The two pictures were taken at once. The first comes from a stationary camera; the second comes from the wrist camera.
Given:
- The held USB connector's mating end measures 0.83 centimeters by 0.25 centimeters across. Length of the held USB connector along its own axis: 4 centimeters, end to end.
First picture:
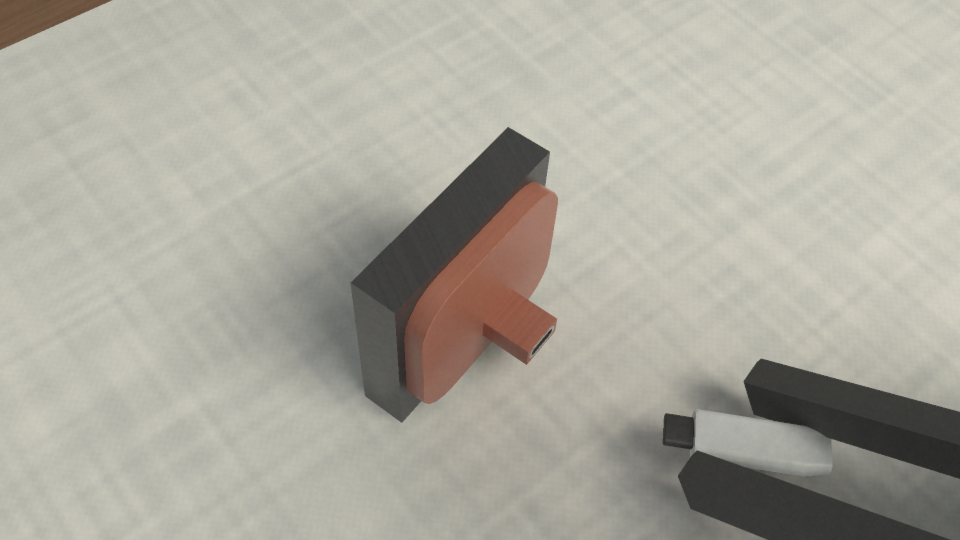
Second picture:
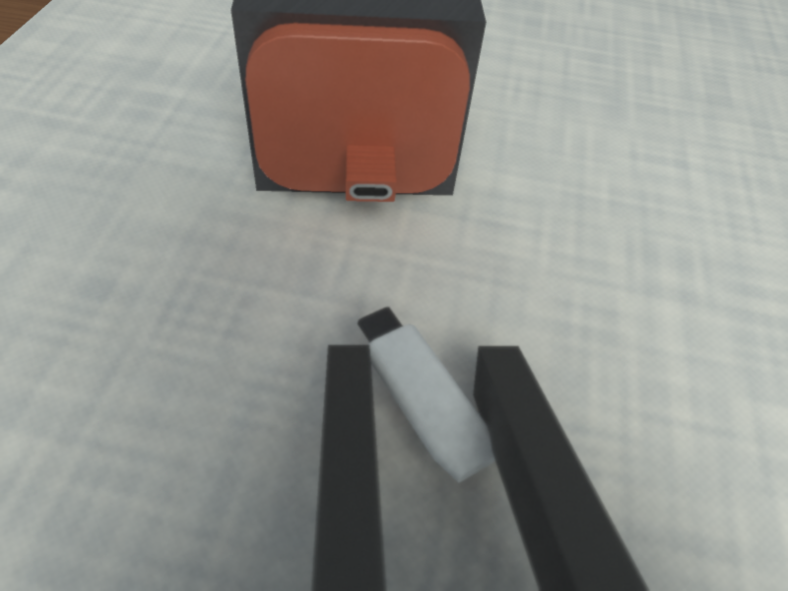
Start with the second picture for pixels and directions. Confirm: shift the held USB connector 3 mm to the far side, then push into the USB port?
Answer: Not yet. That move goes the wrong way. Tilt the held USB connector's tail end 29° left and 4° to the near side, pivoting on its leading end. Shift the held USB connector 3 mm to the near side. Then push it straight in.
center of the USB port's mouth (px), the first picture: (541, 341)
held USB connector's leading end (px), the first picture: (664, 428)
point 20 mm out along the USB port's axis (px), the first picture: (608, 386)
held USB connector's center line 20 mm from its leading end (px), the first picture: (746, 441)
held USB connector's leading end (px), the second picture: (373, 314)
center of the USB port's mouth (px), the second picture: (370, 191)
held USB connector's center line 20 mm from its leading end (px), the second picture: (422, 386)
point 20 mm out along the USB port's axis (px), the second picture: (372, 251)
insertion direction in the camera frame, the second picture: [-0.04, -0.79, 0.61]
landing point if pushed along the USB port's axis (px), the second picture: (370, 199)
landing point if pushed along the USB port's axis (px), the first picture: (541, 347)
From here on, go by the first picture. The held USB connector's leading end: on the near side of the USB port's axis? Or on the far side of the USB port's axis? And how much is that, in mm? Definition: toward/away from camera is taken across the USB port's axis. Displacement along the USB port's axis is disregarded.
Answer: 3 mm to the far side
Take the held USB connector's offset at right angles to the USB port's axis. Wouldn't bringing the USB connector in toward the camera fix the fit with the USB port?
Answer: Yes
